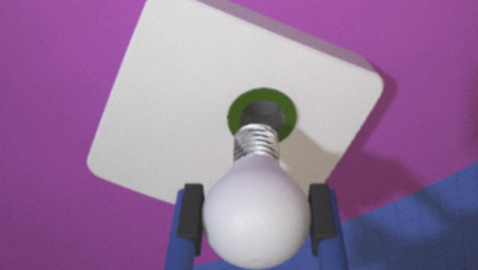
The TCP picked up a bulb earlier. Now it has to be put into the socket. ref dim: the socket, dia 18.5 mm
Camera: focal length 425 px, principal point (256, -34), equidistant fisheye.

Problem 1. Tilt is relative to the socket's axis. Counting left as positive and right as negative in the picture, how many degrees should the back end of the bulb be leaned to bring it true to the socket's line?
-5.8°
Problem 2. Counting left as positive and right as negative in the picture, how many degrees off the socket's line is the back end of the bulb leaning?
5.8°
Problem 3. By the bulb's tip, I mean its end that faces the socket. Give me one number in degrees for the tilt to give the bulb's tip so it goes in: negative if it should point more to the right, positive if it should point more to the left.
+5.8°
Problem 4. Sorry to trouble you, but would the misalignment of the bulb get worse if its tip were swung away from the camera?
No
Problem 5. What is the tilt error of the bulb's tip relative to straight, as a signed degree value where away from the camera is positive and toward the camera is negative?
-8.1°
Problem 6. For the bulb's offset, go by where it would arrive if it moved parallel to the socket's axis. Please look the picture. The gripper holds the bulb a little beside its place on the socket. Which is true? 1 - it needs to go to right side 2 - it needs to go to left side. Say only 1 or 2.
1
